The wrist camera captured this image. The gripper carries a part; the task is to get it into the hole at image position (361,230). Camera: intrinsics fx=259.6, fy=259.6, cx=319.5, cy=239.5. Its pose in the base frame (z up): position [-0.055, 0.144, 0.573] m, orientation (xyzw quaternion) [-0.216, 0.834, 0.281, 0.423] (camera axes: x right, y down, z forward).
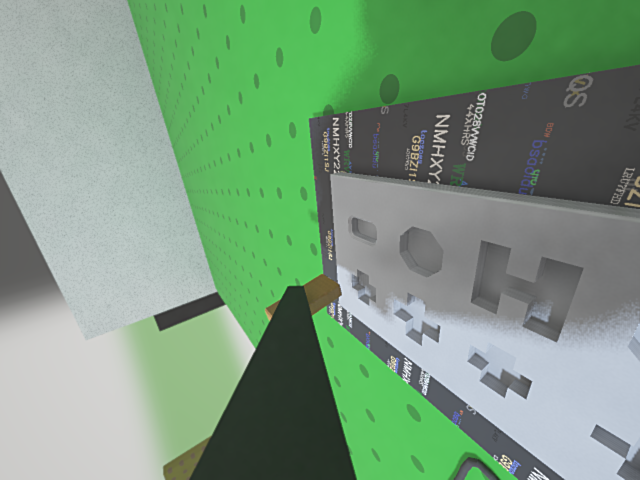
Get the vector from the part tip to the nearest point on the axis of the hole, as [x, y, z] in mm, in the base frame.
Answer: [7.3, -23.3, 0.0]
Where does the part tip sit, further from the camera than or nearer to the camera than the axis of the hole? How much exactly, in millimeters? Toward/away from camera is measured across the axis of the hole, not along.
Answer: Further, 15 mm
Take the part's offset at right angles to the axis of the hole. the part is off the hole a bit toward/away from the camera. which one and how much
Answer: away, 15 mm
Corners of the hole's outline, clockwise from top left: (349, 217), (374, 225), (374, 245), (350, 235)
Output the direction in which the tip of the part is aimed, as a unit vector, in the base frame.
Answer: [0.07, -0.15, -0.99]
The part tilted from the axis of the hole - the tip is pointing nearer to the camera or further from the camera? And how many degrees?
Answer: Nearer, 5 degrees
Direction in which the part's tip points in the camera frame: [0.80, -0.43, 0.42]
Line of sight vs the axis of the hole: 52 degrees
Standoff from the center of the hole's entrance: 20 mm
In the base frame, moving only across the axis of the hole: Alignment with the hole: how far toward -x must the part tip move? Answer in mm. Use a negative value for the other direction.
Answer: -7
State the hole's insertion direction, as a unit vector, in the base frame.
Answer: [0.00, 0.00, -1.00]
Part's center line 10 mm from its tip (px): (316, 293)
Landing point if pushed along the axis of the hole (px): (360, 270)
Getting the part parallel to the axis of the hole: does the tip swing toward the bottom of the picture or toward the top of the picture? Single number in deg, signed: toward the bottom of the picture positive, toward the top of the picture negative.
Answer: +8
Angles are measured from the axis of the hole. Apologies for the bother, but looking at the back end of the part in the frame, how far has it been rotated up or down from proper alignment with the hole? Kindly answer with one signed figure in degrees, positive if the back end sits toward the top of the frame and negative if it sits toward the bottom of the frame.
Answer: -8°
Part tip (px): (332, 283)
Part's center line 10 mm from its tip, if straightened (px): (316, 290)
